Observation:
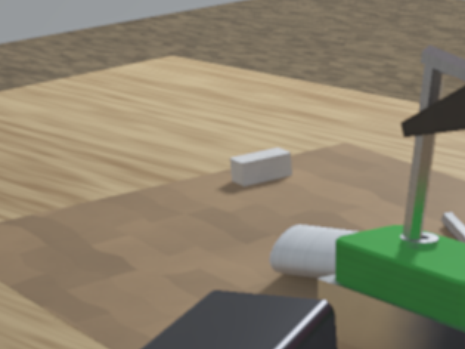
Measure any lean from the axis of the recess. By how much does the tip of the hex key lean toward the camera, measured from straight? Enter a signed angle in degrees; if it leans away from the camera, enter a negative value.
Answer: -7.3°
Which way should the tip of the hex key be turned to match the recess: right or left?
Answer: Right
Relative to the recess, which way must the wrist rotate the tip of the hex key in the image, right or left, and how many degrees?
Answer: Right, 5.3 degrees
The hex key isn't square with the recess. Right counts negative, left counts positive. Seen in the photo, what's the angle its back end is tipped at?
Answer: -5.3°
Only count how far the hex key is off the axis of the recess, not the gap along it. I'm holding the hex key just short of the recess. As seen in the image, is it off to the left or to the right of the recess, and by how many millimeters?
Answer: To the left, 2.7 mm
